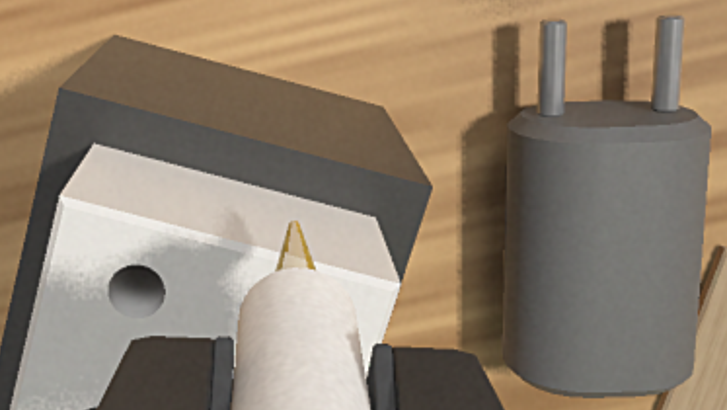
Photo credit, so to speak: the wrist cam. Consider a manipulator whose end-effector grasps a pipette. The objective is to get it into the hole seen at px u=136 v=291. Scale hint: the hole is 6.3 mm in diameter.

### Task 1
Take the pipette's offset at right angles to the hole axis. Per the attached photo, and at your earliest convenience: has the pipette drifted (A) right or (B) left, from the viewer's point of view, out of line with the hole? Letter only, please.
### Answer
A
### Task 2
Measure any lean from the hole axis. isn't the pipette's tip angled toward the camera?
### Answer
yes
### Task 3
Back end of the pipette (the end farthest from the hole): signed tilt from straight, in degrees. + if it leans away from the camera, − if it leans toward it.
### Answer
4°
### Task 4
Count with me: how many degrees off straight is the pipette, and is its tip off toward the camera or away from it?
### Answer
4 degrees, toward the camera.
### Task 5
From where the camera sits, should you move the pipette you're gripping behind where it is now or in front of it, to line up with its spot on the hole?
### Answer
Behind
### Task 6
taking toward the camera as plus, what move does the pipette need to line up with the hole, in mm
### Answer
-10.7 mm
